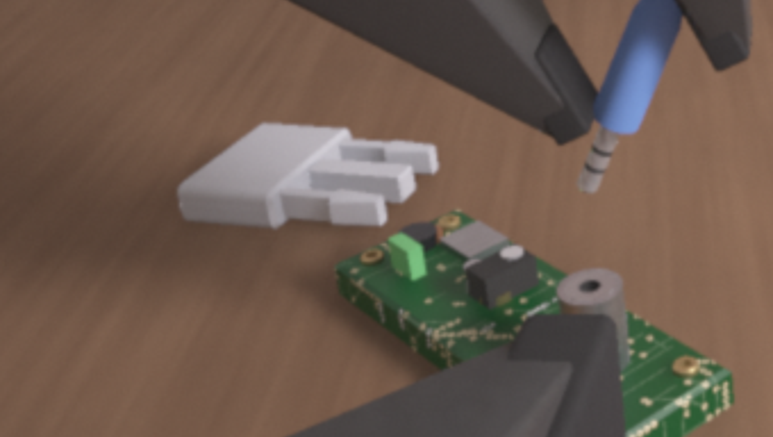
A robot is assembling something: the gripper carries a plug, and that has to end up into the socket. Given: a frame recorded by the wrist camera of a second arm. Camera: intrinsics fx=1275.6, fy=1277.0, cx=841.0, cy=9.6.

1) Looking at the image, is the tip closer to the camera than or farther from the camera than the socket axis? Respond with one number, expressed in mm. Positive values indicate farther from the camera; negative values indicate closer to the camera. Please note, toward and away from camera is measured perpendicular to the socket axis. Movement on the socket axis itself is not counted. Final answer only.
4
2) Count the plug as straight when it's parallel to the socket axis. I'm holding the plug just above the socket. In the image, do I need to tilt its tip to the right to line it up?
Yes
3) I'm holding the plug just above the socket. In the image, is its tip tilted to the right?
No
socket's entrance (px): [589, 286]
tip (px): [585, 188]
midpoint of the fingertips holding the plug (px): [657, 86]
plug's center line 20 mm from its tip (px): [627, 88]
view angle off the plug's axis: 59 degrees
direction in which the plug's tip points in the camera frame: [-0.40, 0.85, 0.33]
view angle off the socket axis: 57 degrees
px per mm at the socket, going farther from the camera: 3.3
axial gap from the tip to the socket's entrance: 16 mm
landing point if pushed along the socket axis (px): [595, 272]
